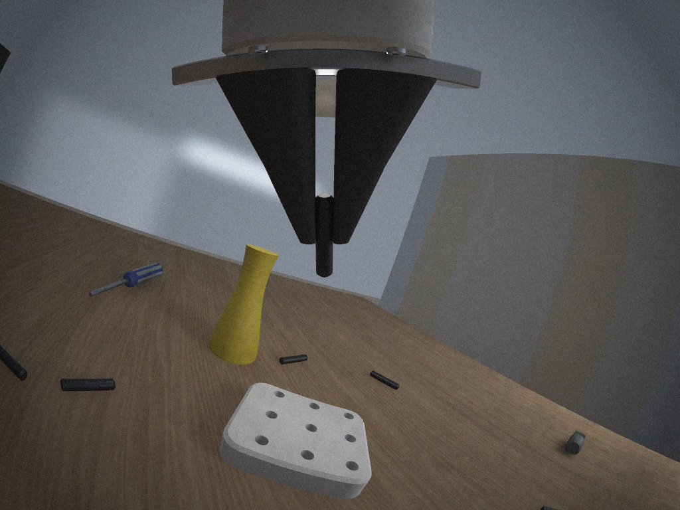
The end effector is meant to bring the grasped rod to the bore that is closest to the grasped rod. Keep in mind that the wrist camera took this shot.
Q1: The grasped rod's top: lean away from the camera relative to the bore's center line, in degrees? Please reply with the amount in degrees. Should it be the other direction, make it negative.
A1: -31
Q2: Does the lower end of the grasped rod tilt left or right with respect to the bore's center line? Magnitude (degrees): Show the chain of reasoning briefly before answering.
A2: Lower end at [324, 274]
30 mm back along its center line: [324, 201]
If it were straight, that would be at [350, 201]
The difference has a component of 23.4 px left
At about 2.78 px/mm, that's 23.4 / 2.78 = 8.4 mm
Its top leans asin(8.4 / 30) = 16° that way, so its lower end points right
Answer: right, 16 degrees
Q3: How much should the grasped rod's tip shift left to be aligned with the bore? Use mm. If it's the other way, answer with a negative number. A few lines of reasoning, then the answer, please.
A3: Lower end at [324, 274], bore at [261, 440]
Gap along the axis ≈ 83.7 mm
Pushed straight in, it lands at [267, 434]
Its miss has a component of 4.1 px right
Scale that way ≈ 2.12 px/mm
Offset = 4.1 / 2.12 = 1.9 mm
Answer: +1.9
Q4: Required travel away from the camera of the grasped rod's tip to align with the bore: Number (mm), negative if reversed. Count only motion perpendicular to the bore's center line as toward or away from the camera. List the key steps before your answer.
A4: Lower end at [324, 274], bore at [261, 440]
Gap along the axis ≈ 83.7 mm
Pushed straight in, it lands at [267, 434]
Its miss has a component of 7.1 px away from the camera
Scale that way ≈ 1.33 px/mm
Offset = 7.1 / 1.33 = 5.3 mm
Answer: -5.3
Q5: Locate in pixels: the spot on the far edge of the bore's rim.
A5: [263, 435]
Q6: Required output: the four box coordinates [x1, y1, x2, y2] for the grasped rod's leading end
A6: [319, 271, 329, 277]
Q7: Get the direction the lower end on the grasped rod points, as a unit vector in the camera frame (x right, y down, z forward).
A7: [-0.03, 0.85, 0.53]
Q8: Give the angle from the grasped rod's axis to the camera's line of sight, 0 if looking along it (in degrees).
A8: 54 degrees
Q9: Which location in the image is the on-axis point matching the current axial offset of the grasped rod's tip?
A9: [319, 274]
